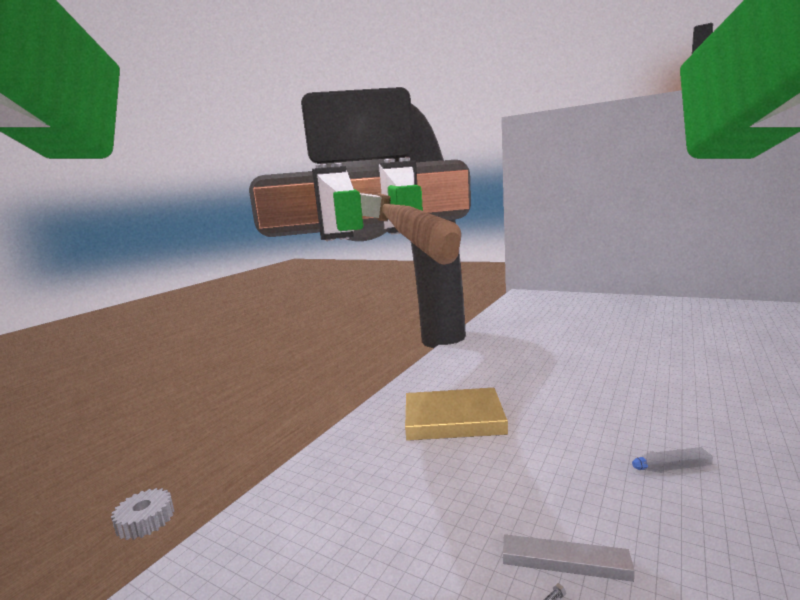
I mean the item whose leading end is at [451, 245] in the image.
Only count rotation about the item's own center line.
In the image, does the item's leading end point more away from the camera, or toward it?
Toward
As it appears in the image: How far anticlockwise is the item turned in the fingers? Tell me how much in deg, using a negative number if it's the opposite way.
-13
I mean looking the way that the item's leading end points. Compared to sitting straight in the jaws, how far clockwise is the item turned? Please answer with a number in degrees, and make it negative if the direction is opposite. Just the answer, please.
-13
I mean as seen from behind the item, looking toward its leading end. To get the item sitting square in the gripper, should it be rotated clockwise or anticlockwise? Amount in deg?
13° clockwise
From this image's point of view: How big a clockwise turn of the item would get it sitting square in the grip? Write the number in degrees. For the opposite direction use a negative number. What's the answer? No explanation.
-13
